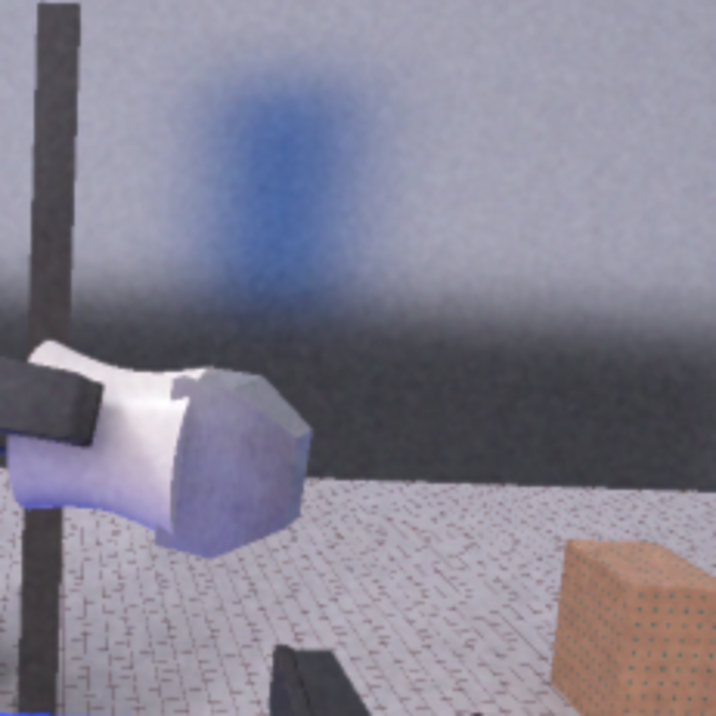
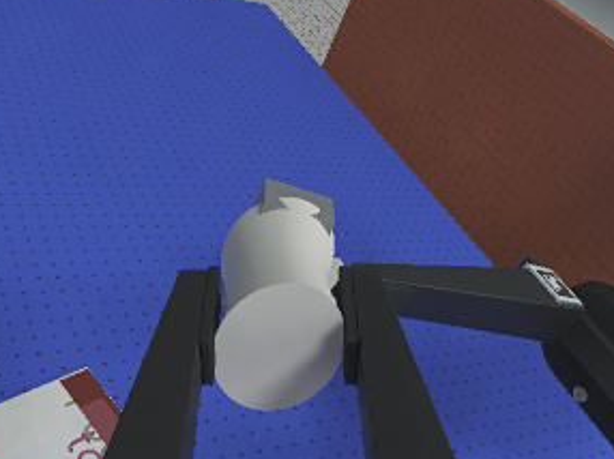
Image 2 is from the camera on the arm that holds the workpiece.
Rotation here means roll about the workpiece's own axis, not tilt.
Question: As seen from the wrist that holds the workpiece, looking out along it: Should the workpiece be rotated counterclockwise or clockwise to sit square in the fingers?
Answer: counterclockwise
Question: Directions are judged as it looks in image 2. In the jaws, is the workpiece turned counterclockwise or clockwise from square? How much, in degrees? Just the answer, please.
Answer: clockwise, 20 degrees
